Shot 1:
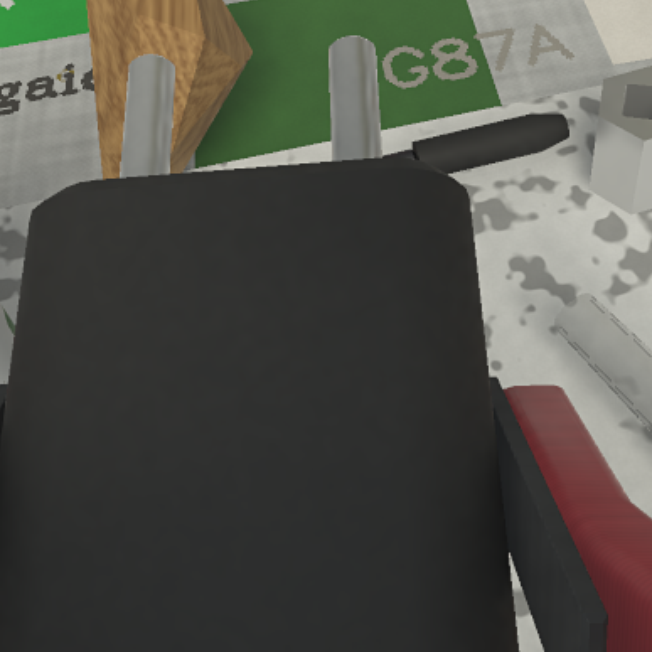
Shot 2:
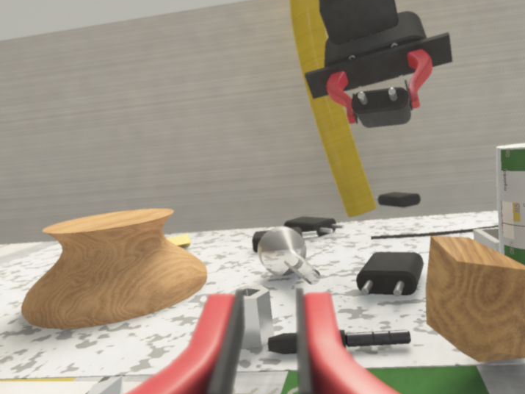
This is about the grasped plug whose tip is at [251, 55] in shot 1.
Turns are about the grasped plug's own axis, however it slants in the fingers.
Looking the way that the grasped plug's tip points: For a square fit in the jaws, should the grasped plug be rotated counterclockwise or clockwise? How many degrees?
clockwise, 8°
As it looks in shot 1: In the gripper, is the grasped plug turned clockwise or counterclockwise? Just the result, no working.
counterclockwise
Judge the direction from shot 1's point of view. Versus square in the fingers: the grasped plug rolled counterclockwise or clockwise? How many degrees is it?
counterclockwise, 8°
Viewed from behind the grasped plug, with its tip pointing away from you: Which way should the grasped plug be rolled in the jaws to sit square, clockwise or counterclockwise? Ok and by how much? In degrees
clockwise, 8°
